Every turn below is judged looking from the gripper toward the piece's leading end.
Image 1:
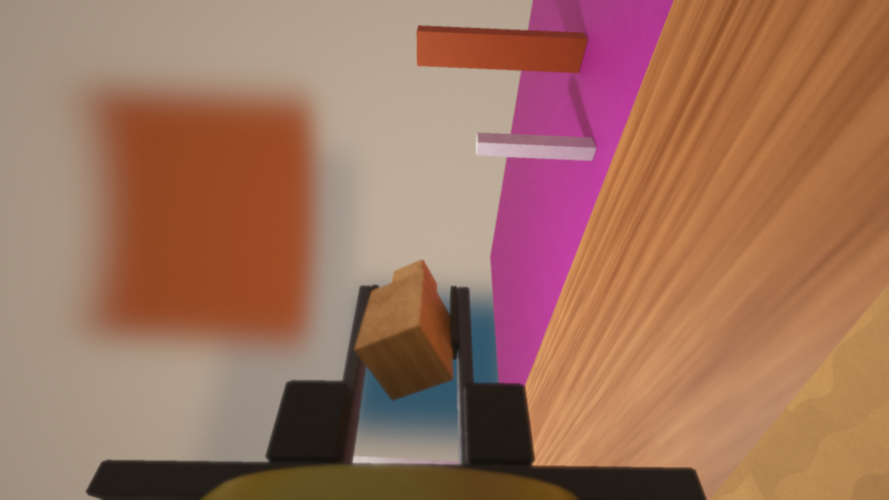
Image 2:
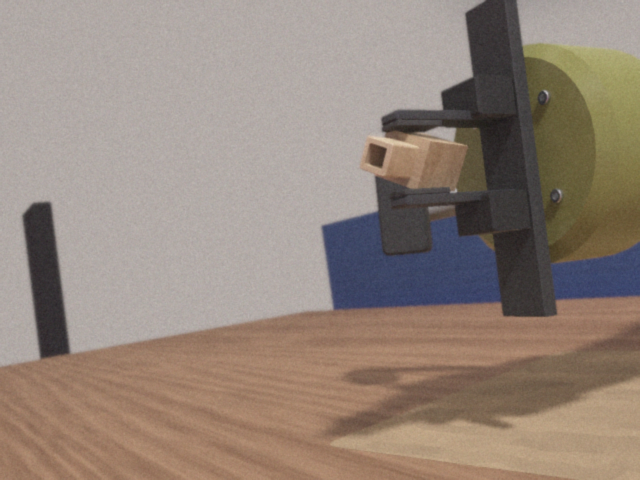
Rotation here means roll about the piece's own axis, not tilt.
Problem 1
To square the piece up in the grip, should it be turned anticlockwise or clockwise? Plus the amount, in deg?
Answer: clockwise, 26.3°
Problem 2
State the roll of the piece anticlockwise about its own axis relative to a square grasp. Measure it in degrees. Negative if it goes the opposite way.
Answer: 26.3
